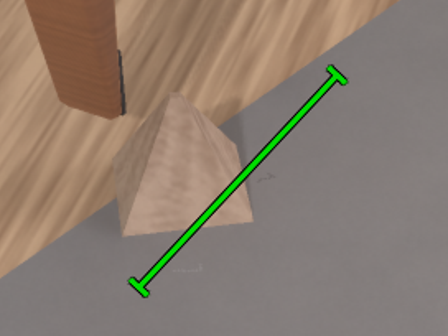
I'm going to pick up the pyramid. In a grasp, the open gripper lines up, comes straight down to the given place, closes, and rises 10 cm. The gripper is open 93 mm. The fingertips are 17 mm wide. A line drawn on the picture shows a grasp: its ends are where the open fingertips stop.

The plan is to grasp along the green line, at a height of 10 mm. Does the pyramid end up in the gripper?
No
